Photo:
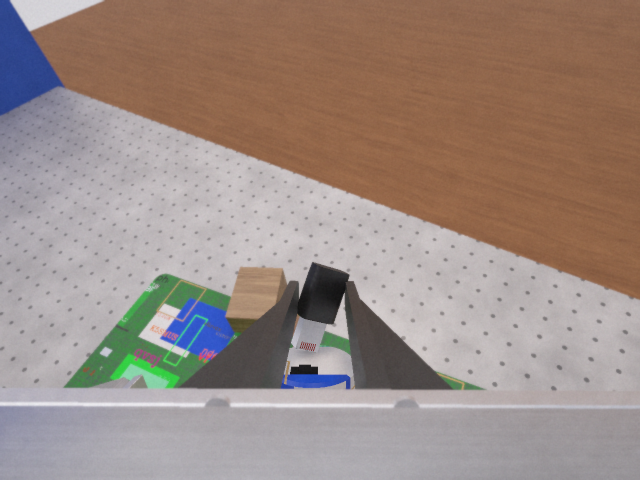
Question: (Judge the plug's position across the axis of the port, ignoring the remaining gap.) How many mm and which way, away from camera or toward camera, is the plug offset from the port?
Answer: 15.2 mm away from the camera.

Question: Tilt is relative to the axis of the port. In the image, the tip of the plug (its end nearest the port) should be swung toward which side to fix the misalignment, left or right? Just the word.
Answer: right

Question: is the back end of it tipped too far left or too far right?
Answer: right

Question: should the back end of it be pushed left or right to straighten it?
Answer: left

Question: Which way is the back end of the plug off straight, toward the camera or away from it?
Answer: Away from the camera, by 6°.
